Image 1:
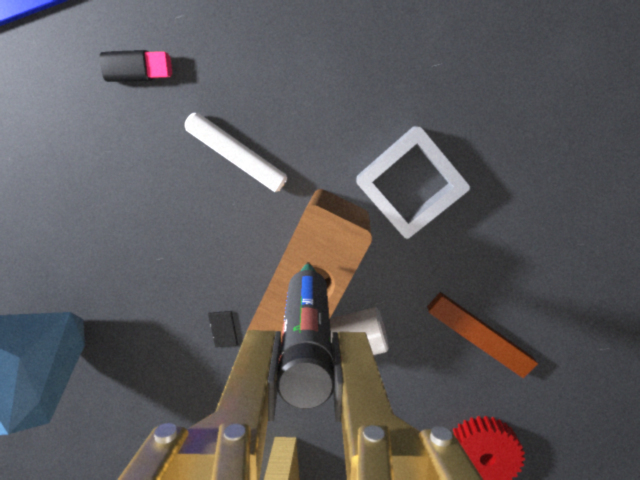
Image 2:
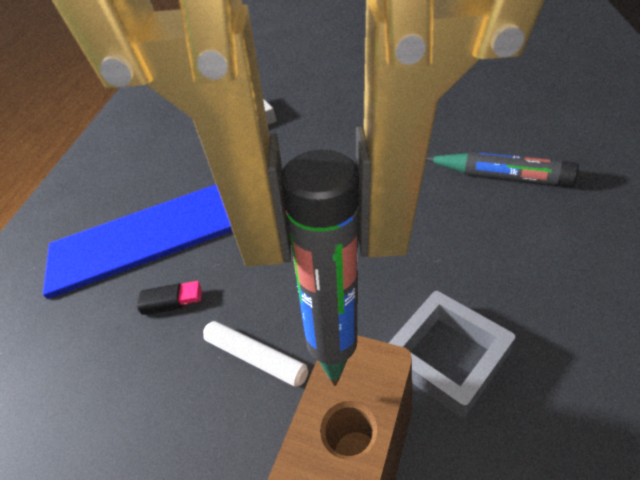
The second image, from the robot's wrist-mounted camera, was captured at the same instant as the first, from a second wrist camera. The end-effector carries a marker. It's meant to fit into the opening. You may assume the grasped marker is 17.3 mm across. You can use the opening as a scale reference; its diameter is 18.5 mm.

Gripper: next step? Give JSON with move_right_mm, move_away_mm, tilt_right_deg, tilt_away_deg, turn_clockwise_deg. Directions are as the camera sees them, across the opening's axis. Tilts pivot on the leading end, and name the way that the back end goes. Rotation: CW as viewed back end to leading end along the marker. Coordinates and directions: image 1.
{"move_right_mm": 6.4, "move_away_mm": 13.7, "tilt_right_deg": -6, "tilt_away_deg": 1, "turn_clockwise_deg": 0}
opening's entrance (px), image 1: [314, 284]
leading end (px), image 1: [308, 263]
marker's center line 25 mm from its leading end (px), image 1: [307, 281]
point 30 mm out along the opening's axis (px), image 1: [309, 307]
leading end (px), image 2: [335, 383]
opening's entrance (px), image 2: [348, 429]
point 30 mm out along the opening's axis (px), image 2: [338, 396]
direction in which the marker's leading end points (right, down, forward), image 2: [0.06, 0.69, 0.73]
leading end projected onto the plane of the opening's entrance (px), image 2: [337, 392]
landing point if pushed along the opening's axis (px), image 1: [309, 258]
